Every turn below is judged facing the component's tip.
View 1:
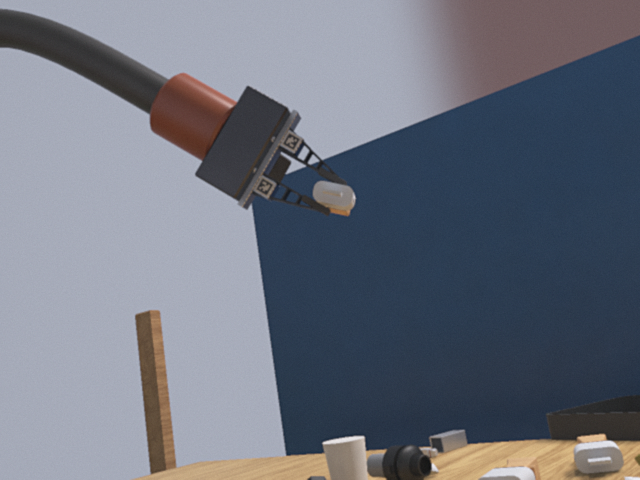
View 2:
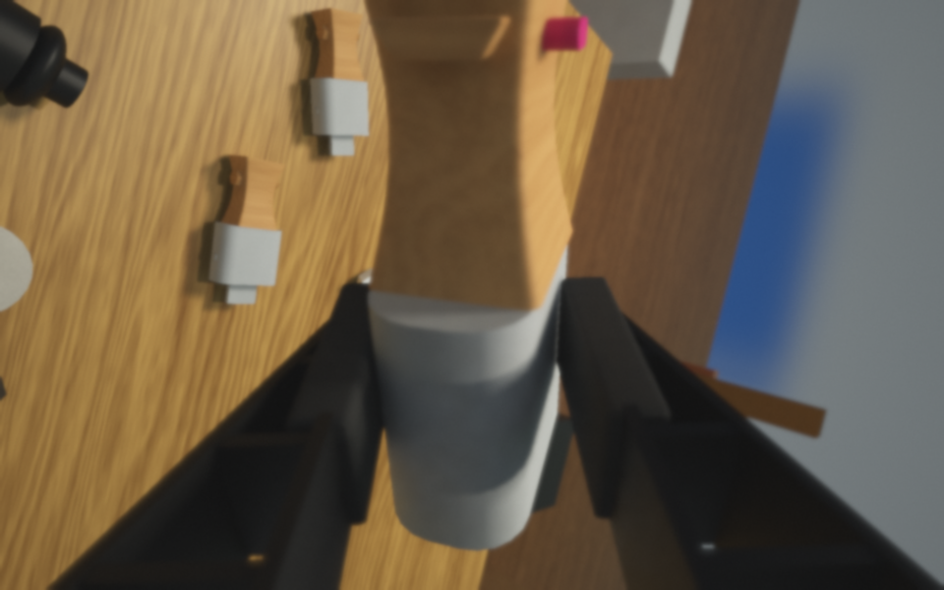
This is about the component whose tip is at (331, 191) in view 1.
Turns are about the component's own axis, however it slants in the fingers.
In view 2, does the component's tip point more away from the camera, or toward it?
away

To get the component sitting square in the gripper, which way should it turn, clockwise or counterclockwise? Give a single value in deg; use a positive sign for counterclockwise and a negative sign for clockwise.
-18

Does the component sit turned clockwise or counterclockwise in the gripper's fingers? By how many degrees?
counterclockwise, 18 deg

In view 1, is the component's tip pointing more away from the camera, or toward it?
toward
